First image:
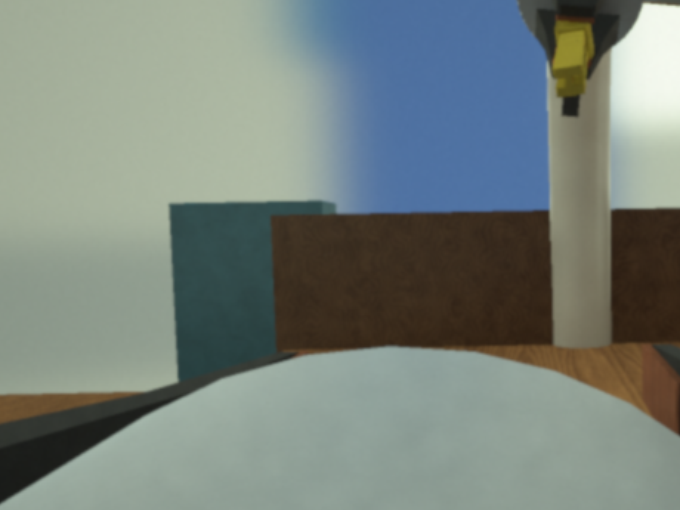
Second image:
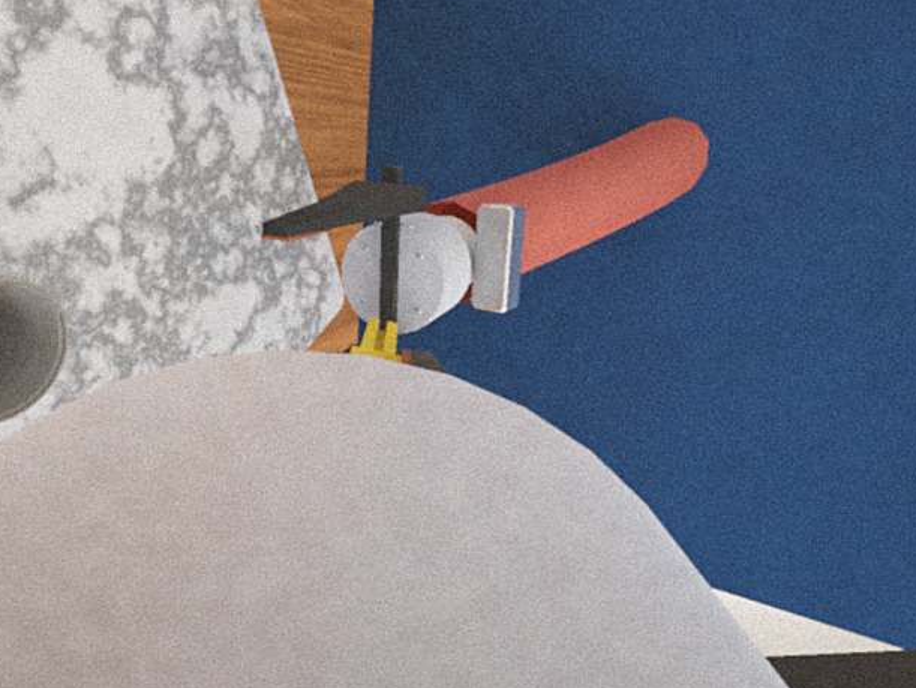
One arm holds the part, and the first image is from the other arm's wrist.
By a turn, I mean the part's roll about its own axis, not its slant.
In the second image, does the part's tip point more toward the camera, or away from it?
away
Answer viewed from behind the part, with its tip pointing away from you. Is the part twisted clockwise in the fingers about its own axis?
yes
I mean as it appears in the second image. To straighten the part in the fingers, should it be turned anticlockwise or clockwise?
anticlockwise
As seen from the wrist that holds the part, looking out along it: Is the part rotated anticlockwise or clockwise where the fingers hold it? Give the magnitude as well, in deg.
clockwise, 14°
